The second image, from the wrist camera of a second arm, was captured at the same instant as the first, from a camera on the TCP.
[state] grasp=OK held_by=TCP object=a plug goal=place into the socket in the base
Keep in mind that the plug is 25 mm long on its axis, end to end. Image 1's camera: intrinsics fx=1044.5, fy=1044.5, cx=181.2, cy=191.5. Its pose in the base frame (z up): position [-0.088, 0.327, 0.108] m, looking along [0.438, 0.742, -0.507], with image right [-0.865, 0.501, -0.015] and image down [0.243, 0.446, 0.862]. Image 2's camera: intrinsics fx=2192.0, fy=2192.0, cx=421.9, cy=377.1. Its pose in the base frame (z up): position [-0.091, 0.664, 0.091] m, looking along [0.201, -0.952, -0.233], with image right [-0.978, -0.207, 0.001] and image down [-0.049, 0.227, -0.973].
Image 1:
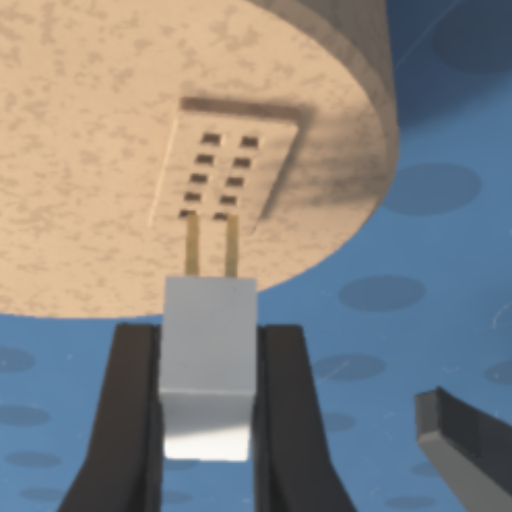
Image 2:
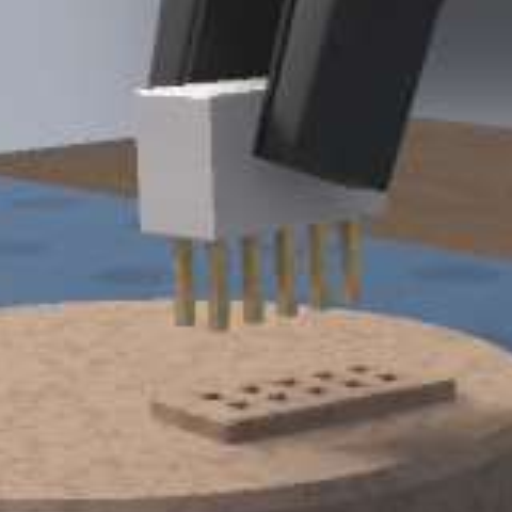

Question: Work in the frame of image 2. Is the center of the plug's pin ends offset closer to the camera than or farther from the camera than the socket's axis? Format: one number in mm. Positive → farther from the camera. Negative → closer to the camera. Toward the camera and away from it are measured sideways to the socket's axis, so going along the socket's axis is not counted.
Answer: -2.7

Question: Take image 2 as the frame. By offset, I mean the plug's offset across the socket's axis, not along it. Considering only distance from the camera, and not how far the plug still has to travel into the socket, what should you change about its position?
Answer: Move it farther from the camera

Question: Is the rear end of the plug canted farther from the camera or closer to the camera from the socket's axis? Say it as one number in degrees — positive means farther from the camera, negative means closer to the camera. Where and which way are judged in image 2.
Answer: 1

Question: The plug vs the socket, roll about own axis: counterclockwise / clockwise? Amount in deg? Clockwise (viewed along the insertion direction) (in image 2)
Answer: counterclockwise, 10 deg

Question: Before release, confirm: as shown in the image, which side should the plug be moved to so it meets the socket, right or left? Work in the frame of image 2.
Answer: Right

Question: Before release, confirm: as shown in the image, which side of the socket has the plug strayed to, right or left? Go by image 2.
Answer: Left

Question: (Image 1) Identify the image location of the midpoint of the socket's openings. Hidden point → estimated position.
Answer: (218, 181)

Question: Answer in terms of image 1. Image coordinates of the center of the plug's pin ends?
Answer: (212, 253)

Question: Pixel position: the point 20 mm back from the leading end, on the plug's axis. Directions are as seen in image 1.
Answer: (208, 392)

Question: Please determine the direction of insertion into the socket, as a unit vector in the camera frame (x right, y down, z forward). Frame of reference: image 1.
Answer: [0.02, -0.86, 0.51]

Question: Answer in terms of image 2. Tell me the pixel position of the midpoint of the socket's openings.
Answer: (305, 386)

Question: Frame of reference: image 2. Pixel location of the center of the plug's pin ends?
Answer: (270, 313)

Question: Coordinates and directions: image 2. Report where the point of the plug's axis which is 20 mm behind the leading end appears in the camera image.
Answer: (264, 129)

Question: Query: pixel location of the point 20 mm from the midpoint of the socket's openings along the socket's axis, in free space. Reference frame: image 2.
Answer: (303, 207)

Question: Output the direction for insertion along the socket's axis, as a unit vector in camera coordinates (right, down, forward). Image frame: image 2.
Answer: [0.00, 0.97, 0.23]

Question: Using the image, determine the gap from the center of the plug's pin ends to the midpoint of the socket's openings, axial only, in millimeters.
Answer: 8.8 mm

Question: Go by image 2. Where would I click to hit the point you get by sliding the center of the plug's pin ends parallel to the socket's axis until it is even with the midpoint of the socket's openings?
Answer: (271, 392)

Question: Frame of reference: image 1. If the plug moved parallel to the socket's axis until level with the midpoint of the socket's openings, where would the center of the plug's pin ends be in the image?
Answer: (212, 197)
